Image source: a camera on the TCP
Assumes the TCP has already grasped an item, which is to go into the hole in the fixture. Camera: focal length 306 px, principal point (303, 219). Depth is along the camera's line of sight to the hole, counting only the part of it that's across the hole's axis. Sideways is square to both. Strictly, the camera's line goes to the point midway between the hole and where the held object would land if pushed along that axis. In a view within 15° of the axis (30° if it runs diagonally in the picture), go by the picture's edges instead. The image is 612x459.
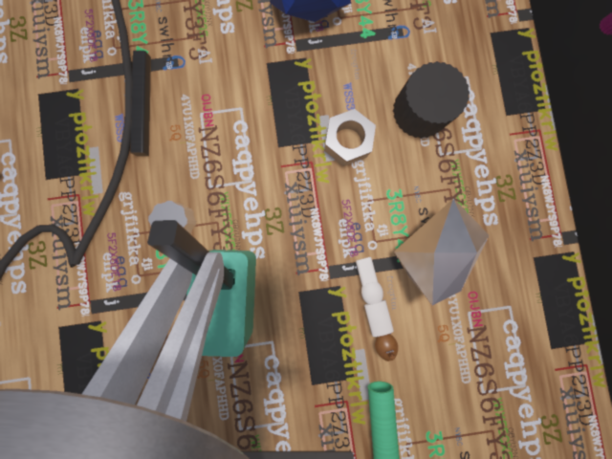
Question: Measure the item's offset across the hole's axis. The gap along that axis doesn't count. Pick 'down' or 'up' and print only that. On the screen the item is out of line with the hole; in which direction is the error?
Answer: down
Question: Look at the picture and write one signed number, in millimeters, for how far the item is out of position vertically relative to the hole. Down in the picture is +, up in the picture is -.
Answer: +1.5 mm
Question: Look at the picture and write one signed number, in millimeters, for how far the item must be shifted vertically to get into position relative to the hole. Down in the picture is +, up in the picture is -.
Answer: -1.5 mm
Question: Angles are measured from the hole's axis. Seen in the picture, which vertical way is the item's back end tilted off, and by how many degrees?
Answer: Up, 20.1°
